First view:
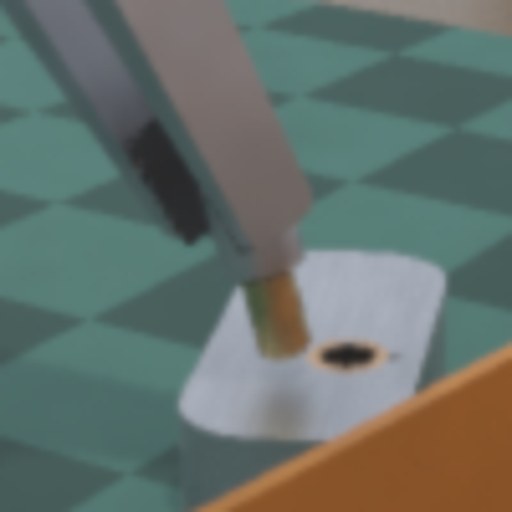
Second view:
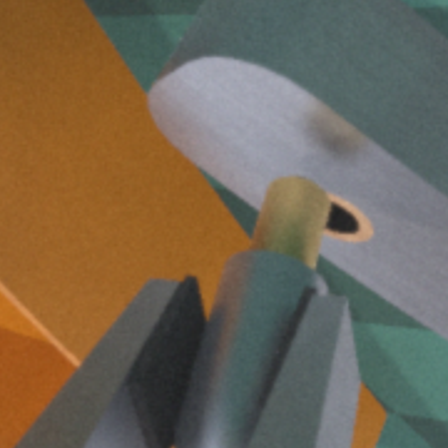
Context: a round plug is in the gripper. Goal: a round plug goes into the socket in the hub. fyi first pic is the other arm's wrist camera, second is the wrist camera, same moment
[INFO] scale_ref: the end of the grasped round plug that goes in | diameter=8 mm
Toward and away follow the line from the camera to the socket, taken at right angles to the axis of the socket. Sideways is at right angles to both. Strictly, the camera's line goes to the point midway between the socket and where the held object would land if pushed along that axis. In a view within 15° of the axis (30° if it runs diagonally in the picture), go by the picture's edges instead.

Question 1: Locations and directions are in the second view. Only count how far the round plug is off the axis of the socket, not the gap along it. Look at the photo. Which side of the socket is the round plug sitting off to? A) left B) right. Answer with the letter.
A

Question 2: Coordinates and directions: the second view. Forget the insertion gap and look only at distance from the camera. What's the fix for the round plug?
Move it away from the camera.

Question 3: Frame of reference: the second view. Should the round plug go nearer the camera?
No

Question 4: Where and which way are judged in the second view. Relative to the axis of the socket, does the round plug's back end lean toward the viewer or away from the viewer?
toward

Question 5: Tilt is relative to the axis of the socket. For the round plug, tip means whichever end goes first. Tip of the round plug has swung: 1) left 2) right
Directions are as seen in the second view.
1

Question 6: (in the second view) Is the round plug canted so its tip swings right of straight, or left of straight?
Left

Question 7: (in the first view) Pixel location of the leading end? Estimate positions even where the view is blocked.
[287, 354]

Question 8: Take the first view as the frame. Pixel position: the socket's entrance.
[347, 355]

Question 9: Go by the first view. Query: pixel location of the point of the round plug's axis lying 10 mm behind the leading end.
[271, 291]

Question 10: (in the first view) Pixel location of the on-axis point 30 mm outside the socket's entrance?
[347, 170]

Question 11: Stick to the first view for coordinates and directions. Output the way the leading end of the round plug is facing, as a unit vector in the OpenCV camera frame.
[0.19, 0.94, 0.28]

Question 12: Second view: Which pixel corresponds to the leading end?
[300, 190]

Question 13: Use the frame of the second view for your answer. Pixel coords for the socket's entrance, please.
[329, 215]

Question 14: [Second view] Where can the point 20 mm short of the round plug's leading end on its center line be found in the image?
[263, 325]

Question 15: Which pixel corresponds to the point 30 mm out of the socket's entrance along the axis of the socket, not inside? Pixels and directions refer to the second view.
[239, 415]

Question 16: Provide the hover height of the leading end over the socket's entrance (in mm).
4 mm

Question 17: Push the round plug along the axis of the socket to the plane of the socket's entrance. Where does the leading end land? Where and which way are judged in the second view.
[311, 167]

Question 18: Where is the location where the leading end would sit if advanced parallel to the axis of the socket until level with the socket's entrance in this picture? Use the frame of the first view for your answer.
[287, 375]

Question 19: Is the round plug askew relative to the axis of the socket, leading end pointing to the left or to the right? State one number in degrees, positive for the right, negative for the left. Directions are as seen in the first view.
13

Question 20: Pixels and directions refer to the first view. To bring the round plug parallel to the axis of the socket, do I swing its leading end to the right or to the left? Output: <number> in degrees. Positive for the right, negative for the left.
-13
